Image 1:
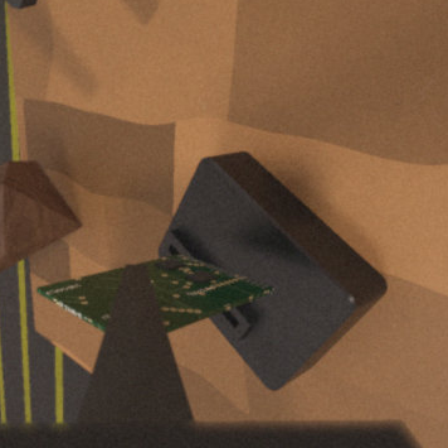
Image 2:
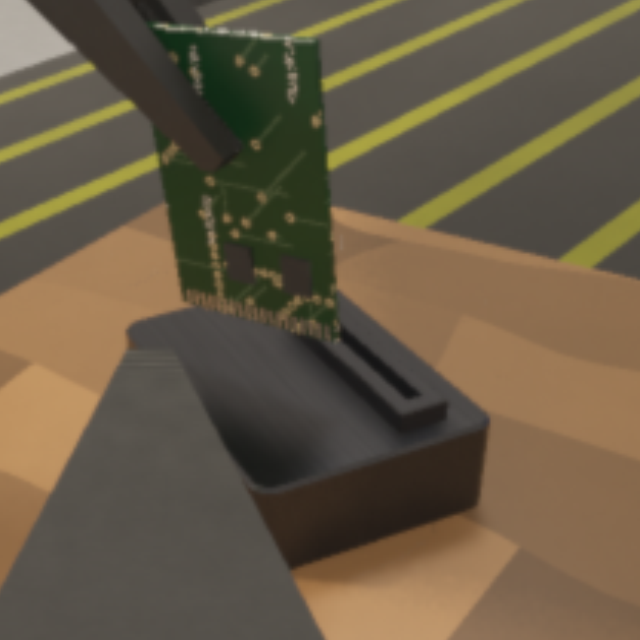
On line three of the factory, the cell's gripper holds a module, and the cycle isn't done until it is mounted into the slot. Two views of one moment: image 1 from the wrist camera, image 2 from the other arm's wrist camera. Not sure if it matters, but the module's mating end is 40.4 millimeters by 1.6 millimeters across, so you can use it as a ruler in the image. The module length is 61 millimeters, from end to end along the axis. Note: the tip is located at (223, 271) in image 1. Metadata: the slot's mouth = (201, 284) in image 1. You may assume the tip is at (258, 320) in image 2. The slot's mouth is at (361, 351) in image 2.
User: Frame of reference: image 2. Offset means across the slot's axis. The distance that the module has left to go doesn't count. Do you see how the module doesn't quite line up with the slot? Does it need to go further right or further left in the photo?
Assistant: It needs to go further right.
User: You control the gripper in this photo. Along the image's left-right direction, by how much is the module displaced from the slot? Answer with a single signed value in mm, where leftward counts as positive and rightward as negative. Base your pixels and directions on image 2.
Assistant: +22 mm
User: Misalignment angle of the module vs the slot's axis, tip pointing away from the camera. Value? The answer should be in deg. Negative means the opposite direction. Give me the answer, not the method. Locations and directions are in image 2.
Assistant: 3
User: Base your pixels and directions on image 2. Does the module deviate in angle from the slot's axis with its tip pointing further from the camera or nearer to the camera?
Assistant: Further
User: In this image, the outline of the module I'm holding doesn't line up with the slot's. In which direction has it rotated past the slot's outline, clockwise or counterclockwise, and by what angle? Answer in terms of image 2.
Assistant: Counterclockwise, 29°.
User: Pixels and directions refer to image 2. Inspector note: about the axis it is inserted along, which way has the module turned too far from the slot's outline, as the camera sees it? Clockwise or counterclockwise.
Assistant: counterclockwise
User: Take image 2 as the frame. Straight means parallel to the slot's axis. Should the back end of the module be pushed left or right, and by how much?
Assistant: Right, 5°
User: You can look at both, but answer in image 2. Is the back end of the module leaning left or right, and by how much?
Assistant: Left, 5°
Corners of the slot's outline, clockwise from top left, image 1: (171, 243), (239, 322), (235, 328), (168, 249)
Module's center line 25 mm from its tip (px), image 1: (173, 286)
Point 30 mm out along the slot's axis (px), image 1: (142, 306)
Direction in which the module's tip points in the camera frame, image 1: [0.72, -0.16, 0.67]
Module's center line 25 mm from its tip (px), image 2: (244, 214)
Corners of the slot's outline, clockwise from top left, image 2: (308, 311), (322, 307), (423, 395), (407, 400)
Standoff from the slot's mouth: 9 mm
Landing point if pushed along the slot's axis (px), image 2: (258, 355)
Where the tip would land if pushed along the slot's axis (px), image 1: (240, 265)
